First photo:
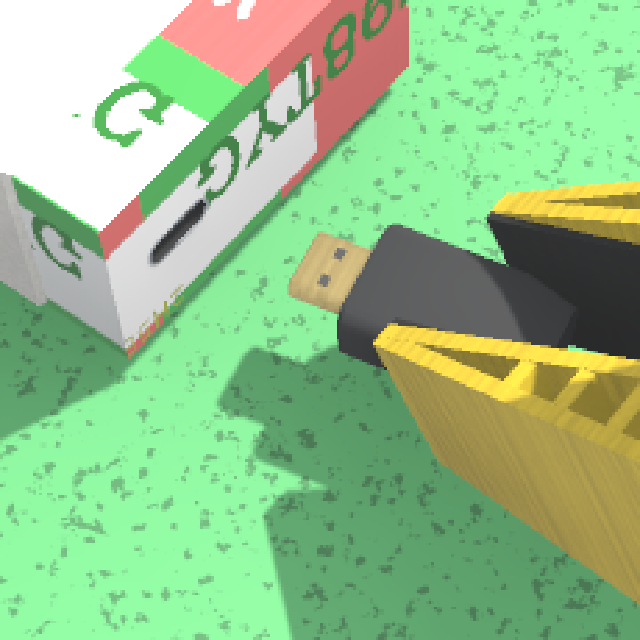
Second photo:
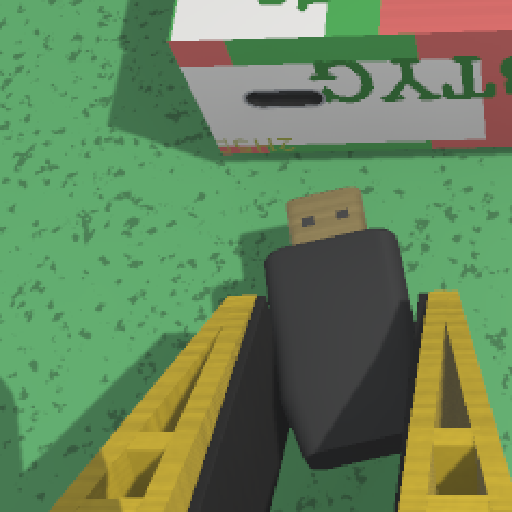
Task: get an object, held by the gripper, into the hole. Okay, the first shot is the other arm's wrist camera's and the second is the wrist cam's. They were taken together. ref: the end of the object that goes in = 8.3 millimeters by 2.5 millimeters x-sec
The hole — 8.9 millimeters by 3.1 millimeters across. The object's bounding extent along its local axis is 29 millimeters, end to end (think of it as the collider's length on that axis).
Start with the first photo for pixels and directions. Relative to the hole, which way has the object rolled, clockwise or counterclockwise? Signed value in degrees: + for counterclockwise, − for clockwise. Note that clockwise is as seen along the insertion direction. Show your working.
Across its leading end, its midline runs from (286, 292) to (321, 233)
Matched to the hole, that would run from (286, 292) to (321, 233)
So it's rolled about 0°
Final answer: 0
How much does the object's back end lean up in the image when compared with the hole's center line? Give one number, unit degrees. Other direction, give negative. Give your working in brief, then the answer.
Leading end at (303, 262)
20 mm back along its center line: (478, 330)
If it were straight, that would be at (458, 360)
The difference has a component of 36.4 px up in the image
At about 9.84 px/mm, that's 36.4 / 9.84 = 3.7 mm
Its back end leans asin(3.7 / 20) = 11° that way, so its leading end points down in the image
Final answer: 11
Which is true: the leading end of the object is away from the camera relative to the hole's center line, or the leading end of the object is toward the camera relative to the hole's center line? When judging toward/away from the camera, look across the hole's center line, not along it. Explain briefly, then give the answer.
The first photo: leading end at (303, 262), hole at (178, 231)
The second photo: leading end at (323, 196), hole at (284, 98)
Let g be the gap along the axis, d the offset away from the first photo's camera, and s the offset downward in the first photo
s ≈ -4.3 mm
In the first photo it looks 12.7 mm out along the axis: 0.9 g + 0.44 d = 12.7
In the second photo it looks 5.3 mm across the axis (right is positive): 0.67 d - 0.75 s = 5.3
Solving: g = 12.6 mm, d = 3.1 mm
Final answer: away
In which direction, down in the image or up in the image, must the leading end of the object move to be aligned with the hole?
down
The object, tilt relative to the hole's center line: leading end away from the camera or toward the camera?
toward
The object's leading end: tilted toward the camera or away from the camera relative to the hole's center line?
toward
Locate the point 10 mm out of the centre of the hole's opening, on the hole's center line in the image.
(252, 278)
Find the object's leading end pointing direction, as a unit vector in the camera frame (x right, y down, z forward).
[-0.91, -0.37, 0.20]
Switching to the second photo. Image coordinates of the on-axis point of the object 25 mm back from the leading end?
(358, 416)
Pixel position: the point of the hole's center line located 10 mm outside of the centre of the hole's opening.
(276, 173)
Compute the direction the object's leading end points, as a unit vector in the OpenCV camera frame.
[-0.21, -0.84, 0.51]
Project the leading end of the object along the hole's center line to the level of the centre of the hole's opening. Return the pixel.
(331, 101)
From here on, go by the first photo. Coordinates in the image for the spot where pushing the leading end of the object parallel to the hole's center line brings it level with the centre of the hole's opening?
(211, 204)
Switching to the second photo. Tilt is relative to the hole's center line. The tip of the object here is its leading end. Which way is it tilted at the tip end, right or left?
left
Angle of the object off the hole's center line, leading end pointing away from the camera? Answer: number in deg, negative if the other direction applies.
2
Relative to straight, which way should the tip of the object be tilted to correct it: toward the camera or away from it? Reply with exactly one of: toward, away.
toward
